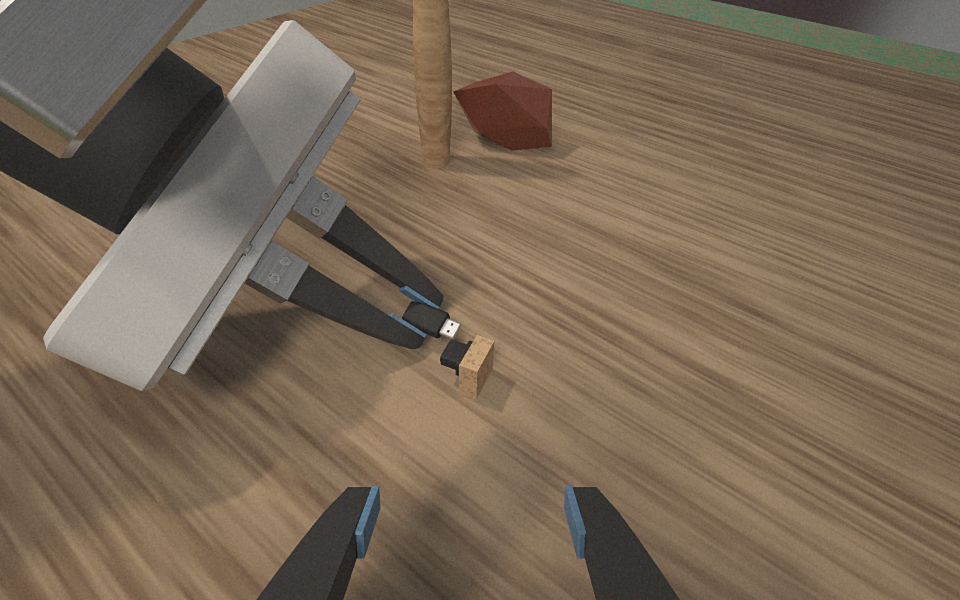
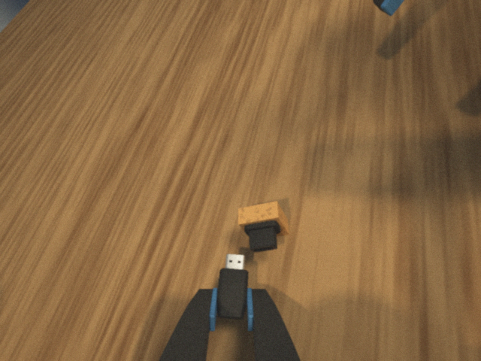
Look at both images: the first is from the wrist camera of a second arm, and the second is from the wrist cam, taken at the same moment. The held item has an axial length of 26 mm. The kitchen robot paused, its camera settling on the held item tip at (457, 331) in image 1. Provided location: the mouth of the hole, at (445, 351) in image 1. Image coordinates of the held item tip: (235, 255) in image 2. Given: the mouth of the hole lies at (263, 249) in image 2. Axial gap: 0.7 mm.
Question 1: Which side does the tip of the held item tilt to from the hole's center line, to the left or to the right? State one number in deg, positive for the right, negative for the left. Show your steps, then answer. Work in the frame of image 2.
Tip at (235, 255)
20 mm back along its center line: (231, 302)
If it were straight, that would be at (235, 302)
The difference has a component of 4.0 px to the left
At about 2.47 px/mm, that's 4.0 / 2.47 = 1.6 mm
Its tail end leans asin(1.6 / 20) = 5° that way, so its tip points to the right
=> +5
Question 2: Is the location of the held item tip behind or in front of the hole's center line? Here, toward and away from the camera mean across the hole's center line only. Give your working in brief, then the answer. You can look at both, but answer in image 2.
Image 2: tip at (235, 255), hole at (263, 249)
Image 1: tip at (457, 331), hole at (445, 351)
Let g be the gap along the axis, d the offset away from image 2's camera, and s the offset to the right in image 2
s ≈ -12.1 mm
In image 2 it looks 2.2 mm out along the axis: 0.93 g + 0.37 d + 0.02 s = 2.2
In image 1 it looks -1.9 mm out along the axis: 0.95 g - 0.28 d + 0.09 s = -1.9
Solving: g = 0.6 mm, d = 5.0 mm
=> behind
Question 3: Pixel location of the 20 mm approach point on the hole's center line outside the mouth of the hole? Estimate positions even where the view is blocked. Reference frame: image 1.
(404, 337)
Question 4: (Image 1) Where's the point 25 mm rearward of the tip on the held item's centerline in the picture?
(409, 311)
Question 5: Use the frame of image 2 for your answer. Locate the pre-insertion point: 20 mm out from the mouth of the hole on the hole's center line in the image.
(265, 297)
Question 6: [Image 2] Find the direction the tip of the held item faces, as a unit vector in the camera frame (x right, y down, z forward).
[0.08, -0.84, 0.53]
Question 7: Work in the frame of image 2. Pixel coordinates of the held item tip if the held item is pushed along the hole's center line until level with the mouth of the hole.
(235, 253)
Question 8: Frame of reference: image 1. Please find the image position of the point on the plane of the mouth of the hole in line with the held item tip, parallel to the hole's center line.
(458, 332)
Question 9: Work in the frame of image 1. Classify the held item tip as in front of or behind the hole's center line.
behind
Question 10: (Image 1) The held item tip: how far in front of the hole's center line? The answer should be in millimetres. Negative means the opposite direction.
-8.7
